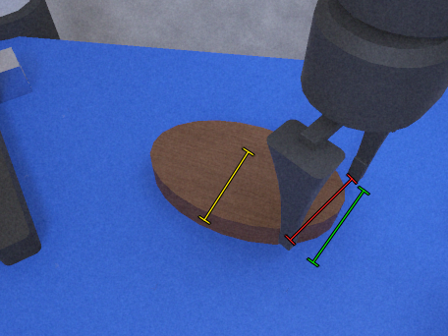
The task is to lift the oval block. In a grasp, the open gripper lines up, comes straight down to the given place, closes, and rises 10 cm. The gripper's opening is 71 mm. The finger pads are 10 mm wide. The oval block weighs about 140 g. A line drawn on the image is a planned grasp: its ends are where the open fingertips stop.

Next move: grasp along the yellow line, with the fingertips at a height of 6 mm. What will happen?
A finger hits the oval block on the way in.
